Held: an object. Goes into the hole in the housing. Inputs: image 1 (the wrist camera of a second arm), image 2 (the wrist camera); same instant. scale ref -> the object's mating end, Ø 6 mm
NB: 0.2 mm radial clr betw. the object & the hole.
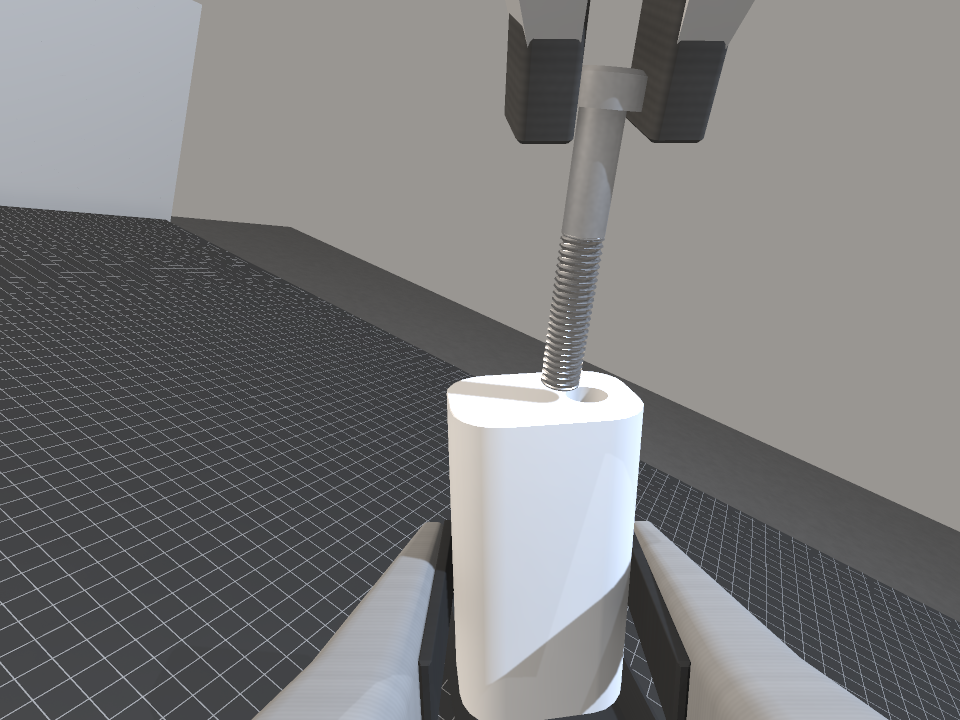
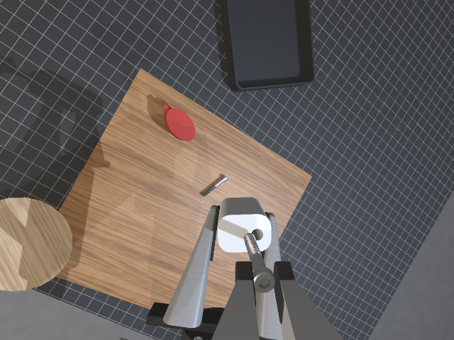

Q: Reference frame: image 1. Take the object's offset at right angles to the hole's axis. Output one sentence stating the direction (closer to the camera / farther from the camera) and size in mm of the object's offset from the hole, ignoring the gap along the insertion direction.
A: The object is 2.1 mm closer to the camera.
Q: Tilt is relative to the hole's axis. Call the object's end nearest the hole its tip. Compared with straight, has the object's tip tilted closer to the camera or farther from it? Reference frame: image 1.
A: Farther from the camera.
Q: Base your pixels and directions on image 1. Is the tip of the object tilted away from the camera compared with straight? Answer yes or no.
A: yes
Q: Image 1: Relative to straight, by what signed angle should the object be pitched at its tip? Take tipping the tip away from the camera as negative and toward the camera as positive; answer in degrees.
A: +6°
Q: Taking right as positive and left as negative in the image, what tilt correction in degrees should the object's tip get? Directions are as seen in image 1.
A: 6°
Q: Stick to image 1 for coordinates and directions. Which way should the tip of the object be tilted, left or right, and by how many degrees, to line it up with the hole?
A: Right, 6 degrees
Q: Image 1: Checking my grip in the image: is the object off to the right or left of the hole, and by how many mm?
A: Left, 4.1 mm
